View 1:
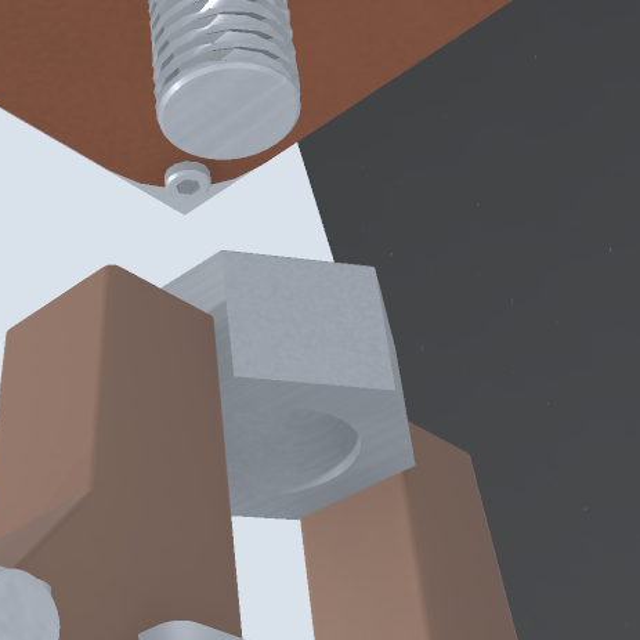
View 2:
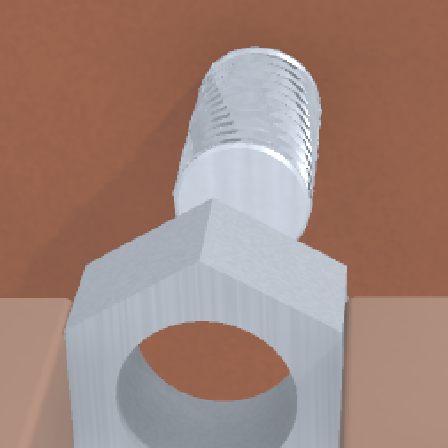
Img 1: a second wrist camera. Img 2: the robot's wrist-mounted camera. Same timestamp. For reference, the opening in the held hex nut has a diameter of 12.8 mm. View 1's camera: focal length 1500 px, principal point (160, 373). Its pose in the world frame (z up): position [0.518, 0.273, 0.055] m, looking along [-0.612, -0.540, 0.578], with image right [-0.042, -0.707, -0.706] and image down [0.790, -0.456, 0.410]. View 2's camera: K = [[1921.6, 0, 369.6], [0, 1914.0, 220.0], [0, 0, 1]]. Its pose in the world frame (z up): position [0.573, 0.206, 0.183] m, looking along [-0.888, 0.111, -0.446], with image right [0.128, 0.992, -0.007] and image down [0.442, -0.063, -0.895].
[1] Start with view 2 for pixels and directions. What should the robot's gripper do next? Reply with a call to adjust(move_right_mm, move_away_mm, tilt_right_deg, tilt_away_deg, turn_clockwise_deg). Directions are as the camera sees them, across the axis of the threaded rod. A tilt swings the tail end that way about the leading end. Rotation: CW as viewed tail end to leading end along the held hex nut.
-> adjust(0.1, 0.0, 0, 0, 0)
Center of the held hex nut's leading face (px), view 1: (254, 332)
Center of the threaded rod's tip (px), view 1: (229, 115)
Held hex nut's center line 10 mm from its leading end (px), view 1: (268, 452)
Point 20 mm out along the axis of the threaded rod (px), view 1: (252, 321)
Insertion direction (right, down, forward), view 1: [-0.06, -0.85, 0.53]
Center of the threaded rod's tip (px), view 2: (241, 206)
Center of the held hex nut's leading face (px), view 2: (219, 328)
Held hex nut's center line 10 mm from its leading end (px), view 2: (206, 398)
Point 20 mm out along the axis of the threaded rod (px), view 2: (222, 322)
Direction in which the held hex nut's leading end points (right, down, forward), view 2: [0.02, -0.44, 0.90]
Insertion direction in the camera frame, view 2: [0.01, -0.45, 0.89]
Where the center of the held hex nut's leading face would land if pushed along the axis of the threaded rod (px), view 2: (240, 206)
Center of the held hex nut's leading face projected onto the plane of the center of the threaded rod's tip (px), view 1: (230, 116)
